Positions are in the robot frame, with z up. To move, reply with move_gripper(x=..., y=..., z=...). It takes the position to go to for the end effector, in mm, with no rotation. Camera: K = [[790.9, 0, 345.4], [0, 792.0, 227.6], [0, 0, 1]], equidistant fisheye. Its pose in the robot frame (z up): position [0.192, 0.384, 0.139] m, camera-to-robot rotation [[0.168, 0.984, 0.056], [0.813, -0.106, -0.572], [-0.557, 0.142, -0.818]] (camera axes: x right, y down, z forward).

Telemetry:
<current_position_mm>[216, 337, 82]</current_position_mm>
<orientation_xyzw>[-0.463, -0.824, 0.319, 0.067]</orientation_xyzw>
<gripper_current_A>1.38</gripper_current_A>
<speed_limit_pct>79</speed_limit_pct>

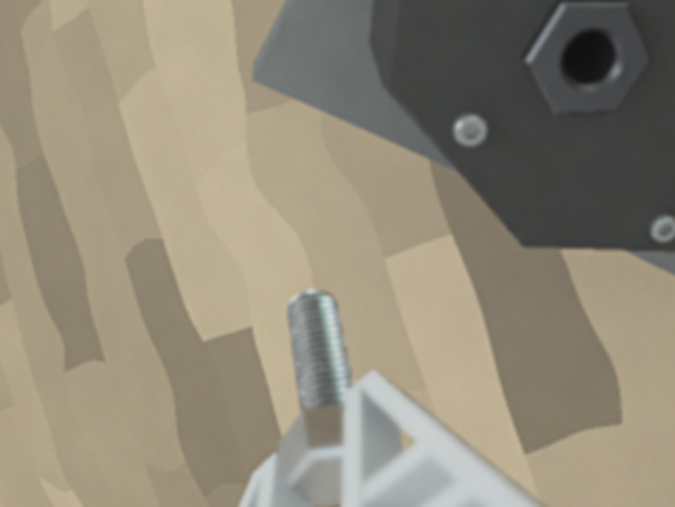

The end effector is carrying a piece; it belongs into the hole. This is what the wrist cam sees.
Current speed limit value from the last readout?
79%
